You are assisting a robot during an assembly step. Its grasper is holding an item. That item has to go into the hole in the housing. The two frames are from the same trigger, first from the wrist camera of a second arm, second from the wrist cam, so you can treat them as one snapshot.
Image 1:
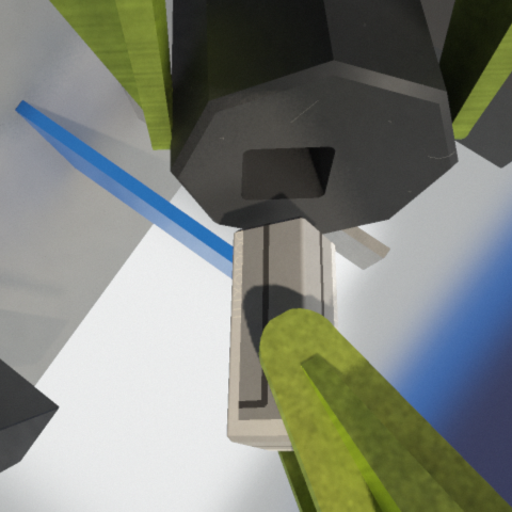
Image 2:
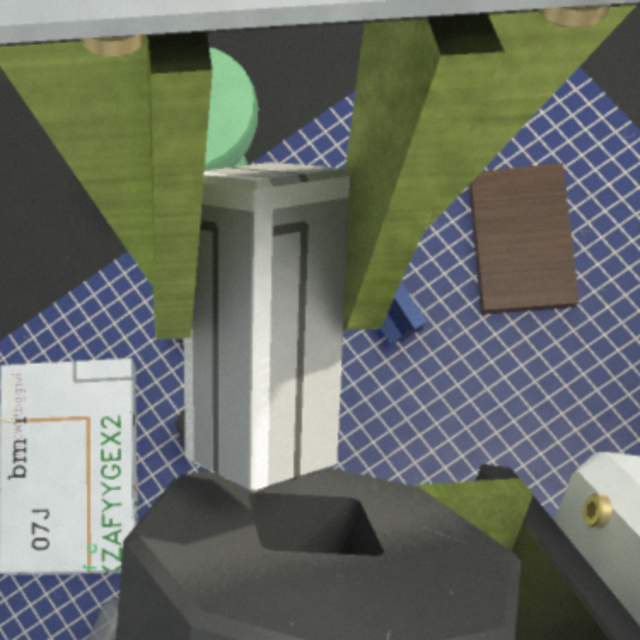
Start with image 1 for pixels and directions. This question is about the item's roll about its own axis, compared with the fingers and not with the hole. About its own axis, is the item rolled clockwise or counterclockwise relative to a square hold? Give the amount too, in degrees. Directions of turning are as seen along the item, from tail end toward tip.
31.6 degrees counterclockwise
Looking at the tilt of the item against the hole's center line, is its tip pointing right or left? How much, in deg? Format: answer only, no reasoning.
4.7 degrees right
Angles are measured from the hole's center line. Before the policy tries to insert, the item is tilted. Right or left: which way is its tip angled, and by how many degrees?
Right, 4.7 degrees
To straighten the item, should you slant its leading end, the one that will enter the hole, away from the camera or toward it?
away
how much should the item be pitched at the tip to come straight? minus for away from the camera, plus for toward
-5.2°
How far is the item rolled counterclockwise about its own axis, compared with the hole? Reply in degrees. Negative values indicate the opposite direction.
31.6
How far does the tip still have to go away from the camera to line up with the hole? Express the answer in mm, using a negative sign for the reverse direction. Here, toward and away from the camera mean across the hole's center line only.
-8.0
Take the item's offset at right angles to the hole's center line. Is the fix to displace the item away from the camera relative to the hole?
No
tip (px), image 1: (284,236)
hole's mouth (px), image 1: (285,175)
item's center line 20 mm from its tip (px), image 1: (285,343)
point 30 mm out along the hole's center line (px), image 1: (301,334)
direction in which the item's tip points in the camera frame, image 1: [0.06, -0.91, 0.41]
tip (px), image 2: (259,465)
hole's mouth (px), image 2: (312,522)
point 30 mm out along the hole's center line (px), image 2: (350,303)
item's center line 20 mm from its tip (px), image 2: (262,313)
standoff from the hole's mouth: 8.0 mm
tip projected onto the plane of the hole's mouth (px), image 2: (251,518)
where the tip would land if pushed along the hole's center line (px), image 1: (281,199)
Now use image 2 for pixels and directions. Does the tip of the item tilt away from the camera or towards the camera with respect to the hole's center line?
towards
